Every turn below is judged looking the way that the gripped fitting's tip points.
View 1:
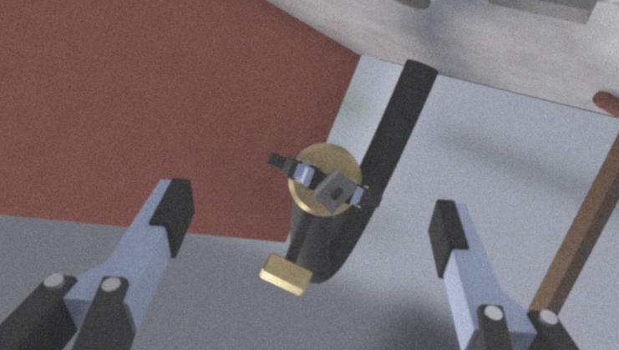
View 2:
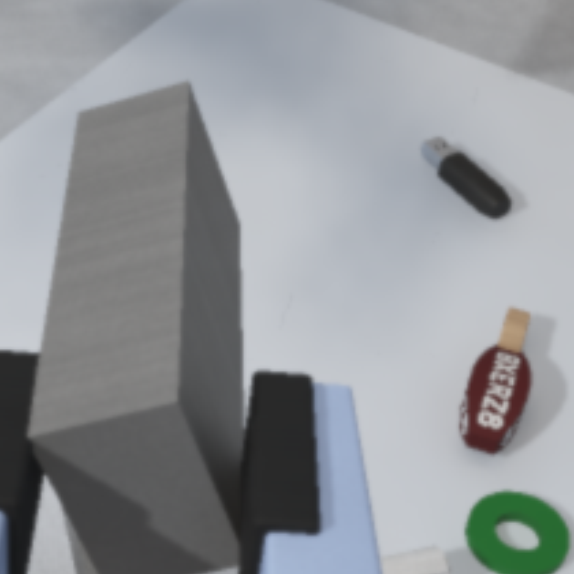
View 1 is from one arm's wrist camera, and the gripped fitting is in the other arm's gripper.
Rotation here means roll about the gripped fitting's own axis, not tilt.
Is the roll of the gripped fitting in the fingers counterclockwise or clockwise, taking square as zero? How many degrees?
Counterclockwise, 22°
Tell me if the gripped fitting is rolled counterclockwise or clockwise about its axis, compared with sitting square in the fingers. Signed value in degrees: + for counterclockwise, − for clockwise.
22
